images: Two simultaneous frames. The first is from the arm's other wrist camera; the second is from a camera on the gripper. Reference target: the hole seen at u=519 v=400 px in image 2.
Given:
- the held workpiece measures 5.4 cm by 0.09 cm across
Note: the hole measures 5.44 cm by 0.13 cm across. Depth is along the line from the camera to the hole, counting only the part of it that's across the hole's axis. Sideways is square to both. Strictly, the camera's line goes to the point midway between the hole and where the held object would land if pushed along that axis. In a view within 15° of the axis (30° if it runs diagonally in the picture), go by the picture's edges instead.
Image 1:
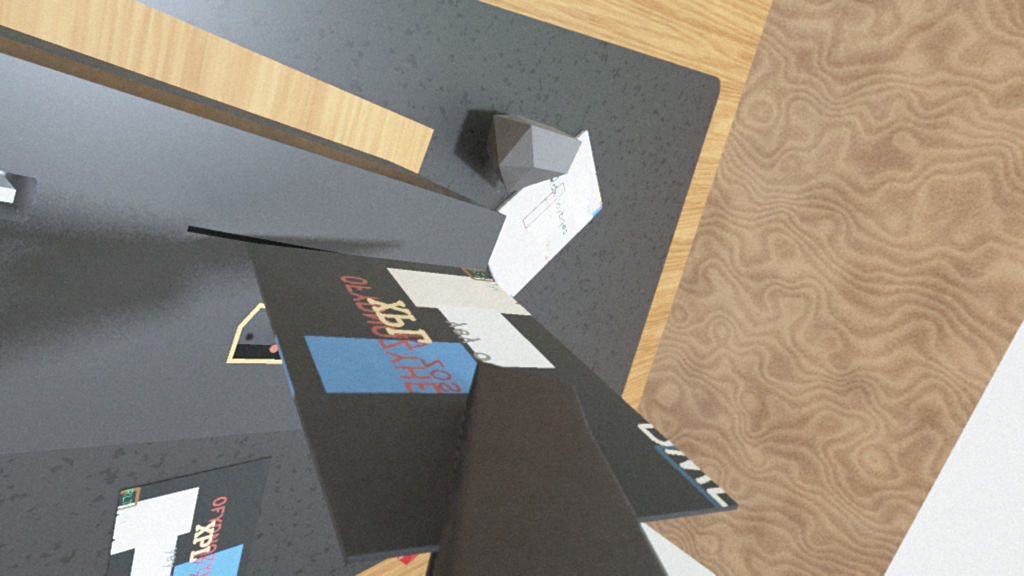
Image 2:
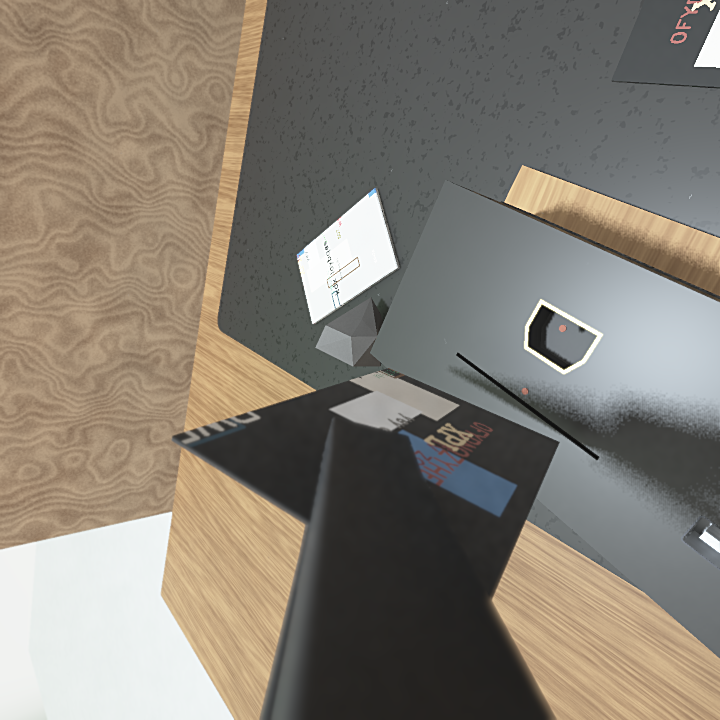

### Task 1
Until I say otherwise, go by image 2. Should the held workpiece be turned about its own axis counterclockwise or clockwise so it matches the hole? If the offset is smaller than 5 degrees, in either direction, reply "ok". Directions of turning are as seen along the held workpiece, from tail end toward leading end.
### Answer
Clockwise
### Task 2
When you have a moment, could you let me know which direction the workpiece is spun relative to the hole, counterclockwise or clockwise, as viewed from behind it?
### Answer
Counterclockwise
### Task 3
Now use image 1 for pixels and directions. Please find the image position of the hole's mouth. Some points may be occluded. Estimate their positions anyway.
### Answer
(306, 249)
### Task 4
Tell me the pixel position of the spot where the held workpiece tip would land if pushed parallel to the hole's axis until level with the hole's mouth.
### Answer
(337, 235)
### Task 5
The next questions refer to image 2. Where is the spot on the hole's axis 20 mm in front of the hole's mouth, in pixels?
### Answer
(483, 404)
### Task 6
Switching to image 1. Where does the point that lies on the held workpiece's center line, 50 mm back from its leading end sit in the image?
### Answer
(460, 371)
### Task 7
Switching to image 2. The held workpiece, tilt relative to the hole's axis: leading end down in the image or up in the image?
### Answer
Up
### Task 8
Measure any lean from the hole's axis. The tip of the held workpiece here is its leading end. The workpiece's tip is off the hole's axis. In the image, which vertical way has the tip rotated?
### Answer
Up
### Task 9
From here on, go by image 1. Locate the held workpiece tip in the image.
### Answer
(375, 259)
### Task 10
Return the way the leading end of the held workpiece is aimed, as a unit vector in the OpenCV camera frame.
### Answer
[-0.45, -0.40, 0.80]
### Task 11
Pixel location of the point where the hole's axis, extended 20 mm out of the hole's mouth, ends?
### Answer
(355, 282)
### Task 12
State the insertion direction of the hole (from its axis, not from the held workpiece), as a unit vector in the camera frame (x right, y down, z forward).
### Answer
[-0.71, -0.39, 0.59]
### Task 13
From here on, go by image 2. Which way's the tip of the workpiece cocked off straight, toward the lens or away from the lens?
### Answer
Away
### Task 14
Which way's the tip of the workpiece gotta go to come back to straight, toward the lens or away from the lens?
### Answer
Toward
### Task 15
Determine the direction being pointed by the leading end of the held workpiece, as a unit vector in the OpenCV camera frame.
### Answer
[0.47, -0.12, 0.88]
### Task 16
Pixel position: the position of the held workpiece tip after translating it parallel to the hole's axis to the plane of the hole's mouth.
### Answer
(495, 400)
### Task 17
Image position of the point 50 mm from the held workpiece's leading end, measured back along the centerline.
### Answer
(400, 450)
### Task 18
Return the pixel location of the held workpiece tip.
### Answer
(467, 403)
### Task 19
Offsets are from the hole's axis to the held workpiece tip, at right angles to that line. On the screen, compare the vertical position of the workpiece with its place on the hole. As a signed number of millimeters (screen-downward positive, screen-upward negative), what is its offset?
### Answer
-1.0 mm
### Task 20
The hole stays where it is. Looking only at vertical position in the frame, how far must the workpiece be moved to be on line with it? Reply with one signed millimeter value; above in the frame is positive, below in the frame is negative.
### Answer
-1.0 mm
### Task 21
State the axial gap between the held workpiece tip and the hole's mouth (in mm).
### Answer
15.5 mm
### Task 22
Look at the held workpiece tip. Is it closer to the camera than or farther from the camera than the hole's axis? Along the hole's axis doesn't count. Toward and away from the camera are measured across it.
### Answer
Farther
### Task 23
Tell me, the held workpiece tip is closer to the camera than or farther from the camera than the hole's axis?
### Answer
Farther
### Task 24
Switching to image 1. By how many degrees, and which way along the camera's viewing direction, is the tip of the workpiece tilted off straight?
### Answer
17° away from the camera
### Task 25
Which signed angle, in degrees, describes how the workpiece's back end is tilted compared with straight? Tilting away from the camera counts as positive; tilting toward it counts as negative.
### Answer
-17°
